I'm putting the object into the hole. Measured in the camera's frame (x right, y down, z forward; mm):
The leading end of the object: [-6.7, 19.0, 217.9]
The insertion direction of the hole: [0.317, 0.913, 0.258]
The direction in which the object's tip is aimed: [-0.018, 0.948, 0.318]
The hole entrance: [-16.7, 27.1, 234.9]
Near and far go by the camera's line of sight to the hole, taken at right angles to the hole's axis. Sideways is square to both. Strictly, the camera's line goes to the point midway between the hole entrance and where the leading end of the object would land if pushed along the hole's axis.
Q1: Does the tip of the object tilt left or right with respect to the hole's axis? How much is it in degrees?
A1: left, 19°

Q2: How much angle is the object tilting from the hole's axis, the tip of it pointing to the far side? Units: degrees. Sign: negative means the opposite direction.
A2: 6

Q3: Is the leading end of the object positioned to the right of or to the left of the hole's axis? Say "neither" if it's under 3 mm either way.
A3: right

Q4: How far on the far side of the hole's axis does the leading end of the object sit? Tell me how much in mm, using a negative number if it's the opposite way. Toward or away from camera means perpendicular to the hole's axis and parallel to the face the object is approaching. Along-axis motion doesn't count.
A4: -16.3
